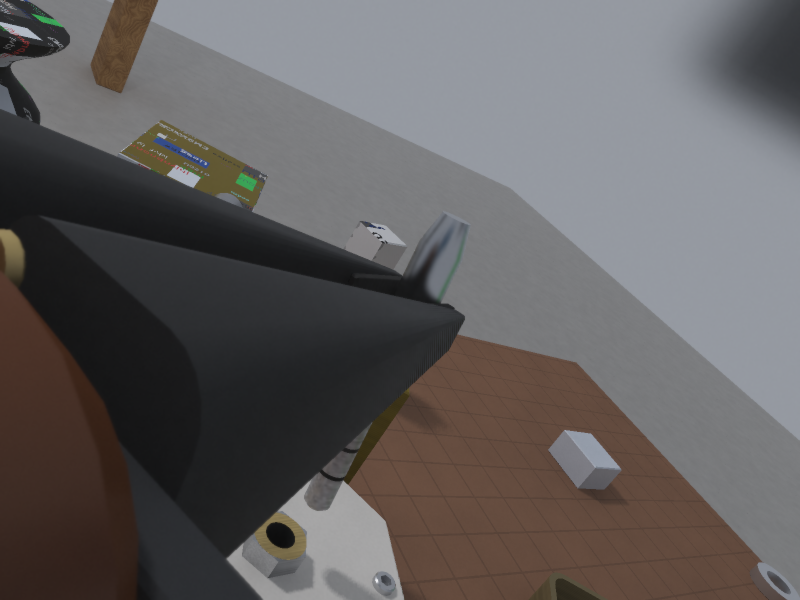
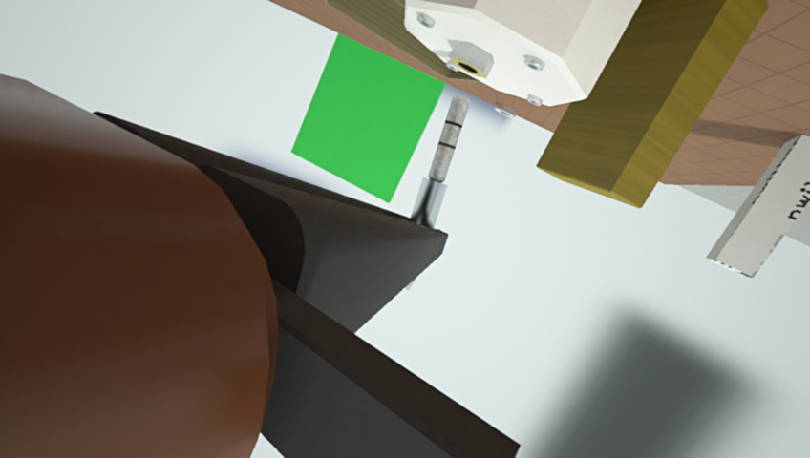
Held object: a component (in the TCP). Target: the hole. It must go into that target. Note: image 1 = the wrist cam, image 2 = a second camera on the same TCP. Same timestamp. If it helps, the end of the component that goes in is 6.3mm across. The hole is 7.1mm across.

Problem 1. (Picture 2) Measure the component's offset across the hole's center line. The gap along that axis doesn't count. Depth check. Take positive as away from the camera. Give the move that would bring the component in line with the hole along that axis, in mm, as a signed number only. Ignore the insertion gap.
-5
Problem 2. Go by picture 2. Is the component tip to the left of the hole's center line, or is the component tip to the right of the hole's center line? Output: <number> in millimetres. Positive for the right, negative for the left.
3
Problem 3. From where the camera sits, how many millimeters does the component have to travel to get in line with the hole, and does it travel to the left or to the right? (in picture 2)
3 mm, to the left
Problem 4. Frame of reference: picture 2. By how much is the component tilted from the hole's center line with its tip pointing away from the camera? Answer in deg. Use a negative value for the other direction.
2
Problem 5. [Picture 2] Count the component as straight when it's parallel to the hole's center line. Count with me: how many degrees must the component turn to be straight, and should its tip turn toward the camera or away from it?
2 degrees, toward the camera.
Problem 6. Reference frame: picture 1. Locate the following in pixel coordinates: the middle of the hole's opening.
[280, 535]
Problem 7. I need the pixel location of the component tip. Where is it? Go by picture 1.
[315, 504]
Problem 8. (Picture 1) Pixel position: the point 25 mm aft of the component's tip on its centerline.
[360, 412]
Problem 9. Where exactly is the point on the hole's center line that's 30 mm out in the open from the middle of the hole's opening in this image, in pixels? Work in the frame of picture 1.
[344, 439]
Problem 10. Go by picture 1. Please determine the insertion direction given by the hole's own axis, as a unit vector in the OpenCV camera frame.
[-0.50, 0.79, 0.36]
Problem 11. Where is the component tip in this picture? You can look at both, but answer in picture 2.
[462, 97]
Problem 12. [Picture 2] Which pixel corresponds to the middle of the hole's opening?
[467, 67]
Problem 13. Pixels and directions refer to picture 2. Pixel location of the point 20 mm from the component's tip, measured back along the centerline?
[444, 154]
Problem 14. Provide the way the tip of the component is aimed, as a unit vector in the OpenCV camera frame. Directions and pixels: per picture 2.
[0.30, -0.94, -0.17]
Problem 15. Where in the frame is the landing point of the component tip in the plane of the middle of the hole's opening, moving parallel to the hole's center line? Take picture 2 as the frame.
[473, 74]
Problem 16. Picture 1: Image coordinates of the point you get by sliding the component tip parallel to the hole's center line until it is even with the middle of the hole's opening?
[298, 528]
